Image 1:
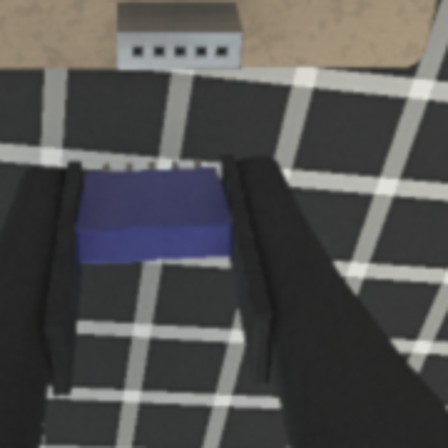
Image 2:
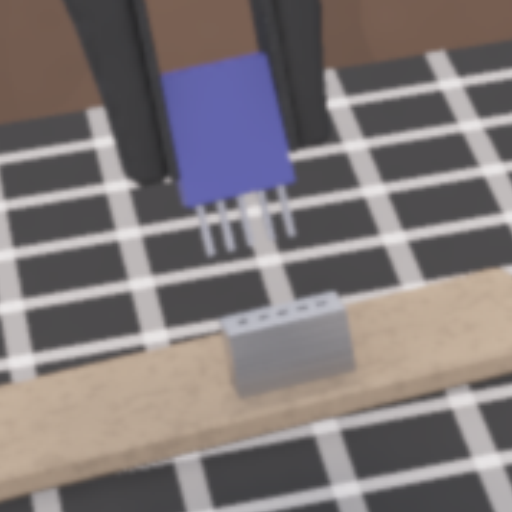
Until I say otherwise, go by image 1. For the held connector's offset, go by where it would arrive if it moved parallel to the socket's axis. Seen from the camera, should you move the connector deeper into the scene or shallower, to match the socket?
Shallower
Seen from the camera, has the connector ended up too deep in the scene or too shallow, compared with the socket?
Too deep
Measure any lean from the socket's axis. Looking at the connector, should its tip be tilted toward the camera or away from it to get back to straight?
toward
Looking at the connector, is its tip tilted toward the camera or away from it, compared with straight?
away
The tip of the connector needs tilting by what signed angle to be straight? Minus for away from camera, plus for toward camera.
+16°
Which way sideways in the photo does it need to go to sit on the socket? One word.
right
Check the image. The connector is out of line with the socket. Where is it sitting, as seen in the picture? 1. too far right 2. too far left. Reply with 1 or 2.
2
